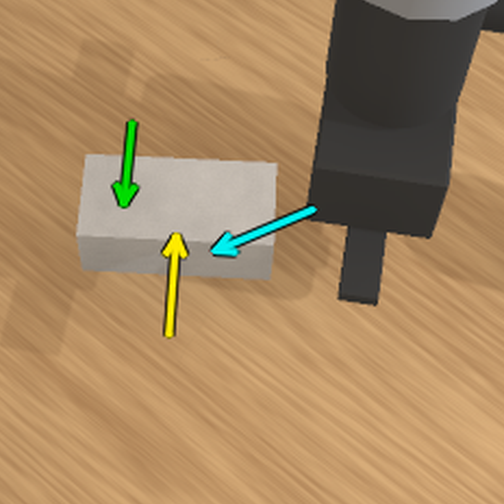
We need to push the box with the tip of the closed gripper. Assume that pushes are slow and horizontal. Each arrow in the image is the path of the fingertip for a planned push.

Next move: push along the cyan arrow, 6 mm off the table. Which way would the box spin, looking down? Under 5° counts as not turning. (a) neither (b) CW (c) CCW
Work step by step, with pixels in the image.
The push goes from (312, 209) to (215, 250).
In the image, it goes mostly left.
The center of mass is at (178, 217). Projected to the push's height, it's at (178, 228).
The push's line passes below the center of mass.
Pushing left, below the center of mass, turns it clockwise.
Answer: b
